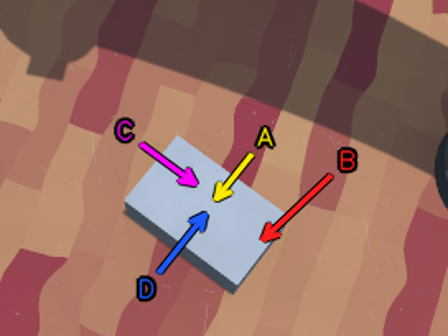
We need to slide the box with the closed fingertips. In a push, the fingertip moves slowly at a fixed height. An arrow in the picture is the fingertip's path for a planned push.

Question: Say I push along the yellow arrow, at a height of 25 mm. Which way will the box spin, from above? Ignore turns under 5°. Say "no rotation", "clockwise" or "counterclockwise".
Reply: no rotation
